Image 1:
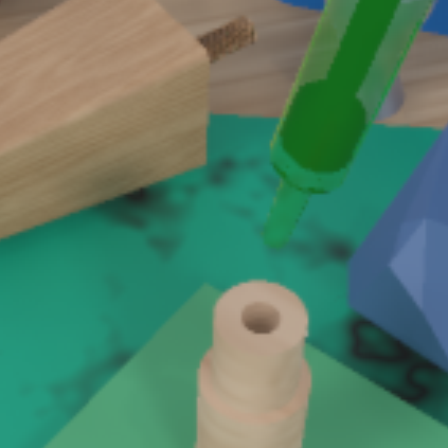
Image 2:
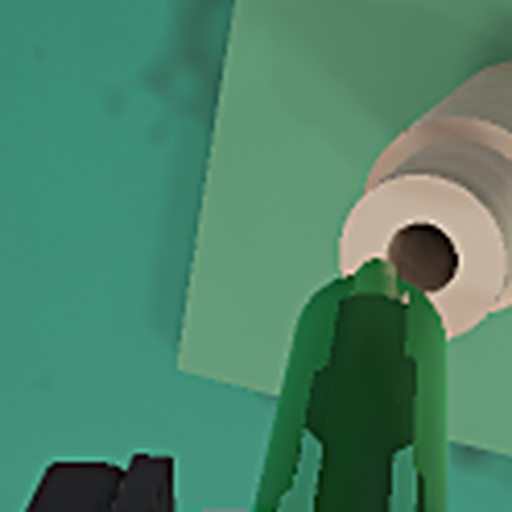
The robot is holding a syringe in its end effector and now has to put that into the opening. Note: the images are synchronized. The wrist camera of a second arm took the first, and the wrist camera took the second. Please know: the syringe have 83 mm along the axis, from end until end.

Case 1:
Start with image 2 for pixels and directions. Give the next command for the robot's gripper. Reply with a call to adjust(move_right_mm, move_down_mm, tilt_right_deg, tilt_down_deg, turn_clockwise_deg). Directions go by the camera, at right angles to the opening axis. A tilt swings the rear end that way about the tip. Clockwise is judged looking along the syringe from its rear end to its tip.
adjust(-0.1, 2.1, -12, 0, 0)
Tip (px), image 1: [274, 237]
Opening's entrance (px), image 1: [260, 317]
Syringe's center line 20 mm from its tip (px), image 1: [315, 145]
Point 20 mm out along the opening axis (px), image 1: [269, 225]
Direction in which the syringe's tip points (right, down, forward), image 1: [-0.29, 0.39, 0.88]
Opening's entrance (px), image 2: [422, 258]
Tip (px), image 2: [377, 281]
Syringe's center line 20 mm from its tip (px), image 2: [368, 359]
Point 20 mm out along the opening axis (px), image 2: [361, 323]
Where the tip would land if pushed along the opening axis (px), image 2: [423, 234]
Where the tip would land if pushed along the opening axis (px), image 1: [267, 308]

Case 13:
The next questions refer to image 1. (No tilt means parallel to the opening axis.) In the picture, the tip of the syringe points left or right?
left

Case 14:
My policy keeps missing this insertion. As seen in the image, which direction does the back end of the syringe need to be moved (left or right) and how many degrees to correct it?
Left, 11.6 degrees
